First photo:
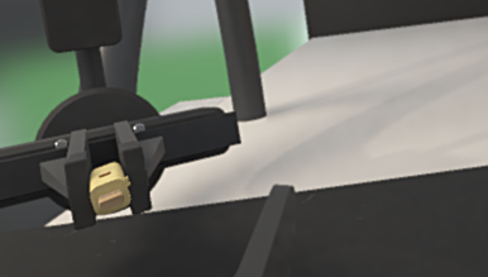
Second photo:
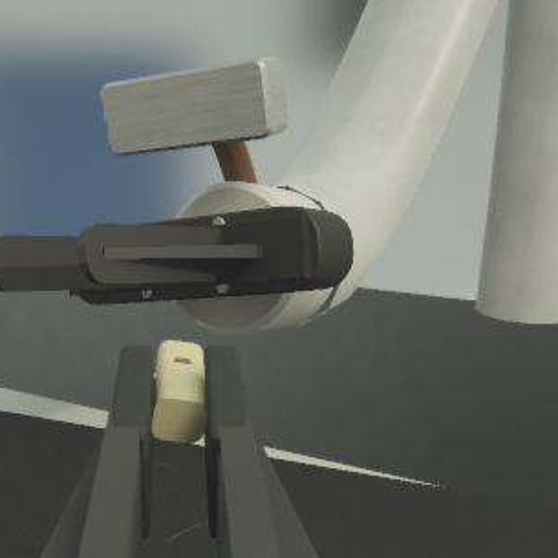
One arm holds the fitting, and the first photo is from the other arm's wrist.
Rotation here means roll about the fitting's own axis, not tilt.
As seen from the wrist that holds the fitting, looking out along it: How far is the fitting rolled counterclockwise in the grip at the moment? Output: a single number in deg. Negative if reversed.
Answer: -8

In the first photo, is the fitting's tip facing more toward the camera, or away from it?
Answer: Toward
